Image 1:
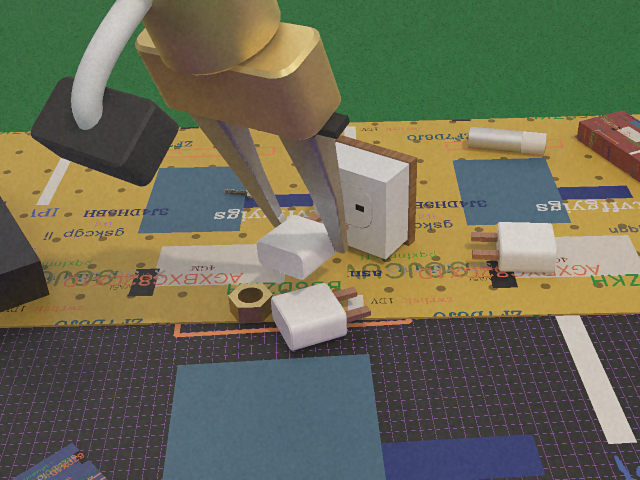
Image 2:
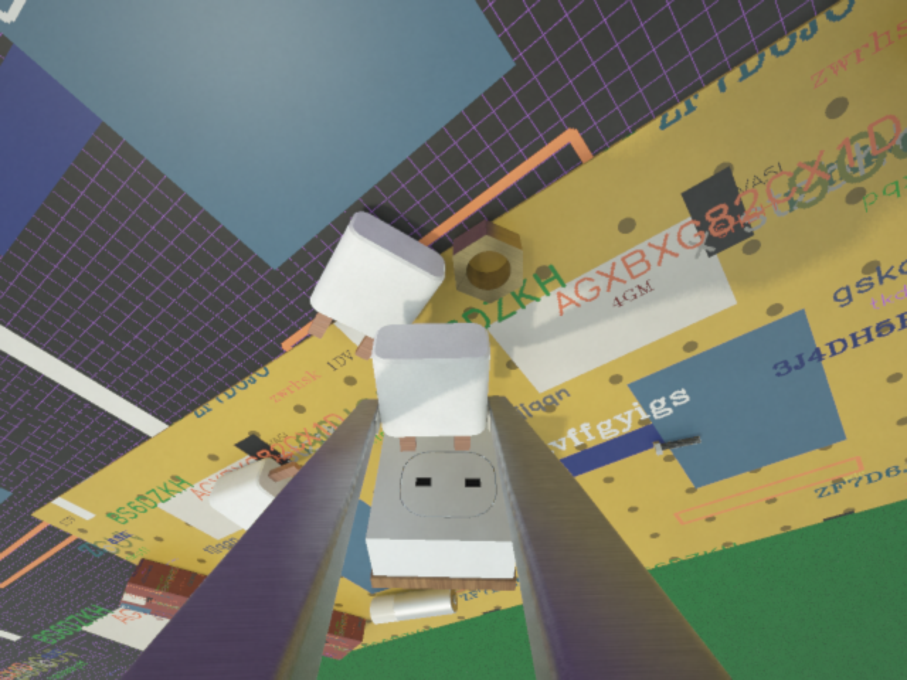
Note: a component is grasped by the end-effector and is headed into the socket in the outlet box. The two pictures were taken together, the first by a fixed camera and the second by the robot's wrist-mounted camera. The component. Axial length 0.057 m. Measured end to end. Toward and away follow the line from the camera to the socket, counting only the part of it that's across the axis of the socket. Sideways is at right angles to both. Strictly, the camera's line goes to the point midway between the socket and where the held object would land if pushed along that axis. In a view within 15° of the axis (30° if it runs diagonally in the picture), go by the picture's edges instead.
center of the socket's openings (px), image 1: [346, 203]
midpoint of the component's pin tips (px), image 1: [331, 220]
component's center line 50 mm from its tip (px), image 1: [286, 255]
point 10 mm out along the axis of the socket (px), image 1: [338, 210]
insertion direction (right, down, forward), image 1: [0.58, -0.48, 0.66]
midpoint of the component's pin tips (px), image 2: [435, 447]
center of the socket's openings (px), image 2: [448, 482]
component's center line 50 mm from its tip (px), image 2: [431, 355]
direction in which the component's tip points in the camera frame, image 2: [0.01, 0.78, 0.62]
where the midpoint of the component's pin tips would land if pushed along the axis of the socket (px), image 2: [437, 484]
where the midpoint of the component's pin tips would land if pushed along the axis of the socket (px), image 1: [352, 203]

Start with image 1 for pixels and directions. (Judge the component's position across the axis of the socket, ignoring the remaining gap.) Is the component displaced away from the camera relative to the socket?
No

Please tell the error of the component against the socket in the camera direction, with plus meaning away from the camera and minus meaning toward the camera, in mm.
-4.4 mm

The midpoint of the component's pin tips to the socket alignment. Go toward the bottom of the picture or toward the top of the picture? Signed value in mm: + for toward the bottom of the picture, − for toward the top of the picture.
-2.5

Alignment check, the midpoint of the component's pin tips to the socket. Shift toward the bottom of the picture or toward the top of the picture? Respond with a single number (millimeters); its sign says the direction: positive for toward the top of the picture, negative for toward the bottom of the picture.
+2.5

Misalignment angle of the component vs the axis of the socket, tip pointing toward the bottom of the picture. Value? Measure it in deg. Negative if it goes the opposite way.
+1

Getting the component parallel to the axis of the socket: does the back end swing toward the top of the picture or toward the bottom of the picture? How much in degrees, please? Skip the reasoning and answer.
down, 1°

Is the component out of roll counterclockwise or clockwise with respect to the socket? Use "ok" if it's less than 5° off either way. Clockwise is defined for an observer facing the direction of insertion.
ok

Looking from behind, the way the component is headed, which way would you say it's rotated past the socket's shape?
Counterclockwise.

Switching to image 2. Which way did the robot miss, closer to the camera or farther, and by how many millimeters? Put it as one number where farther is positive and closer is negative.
-1.2 mm

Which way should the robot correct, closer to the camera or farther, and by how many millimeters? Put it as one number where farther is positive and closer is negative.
+1.2 mm

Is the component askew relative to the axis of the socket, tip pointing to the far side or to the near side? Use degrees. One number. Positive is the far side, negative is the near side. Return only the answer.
+1
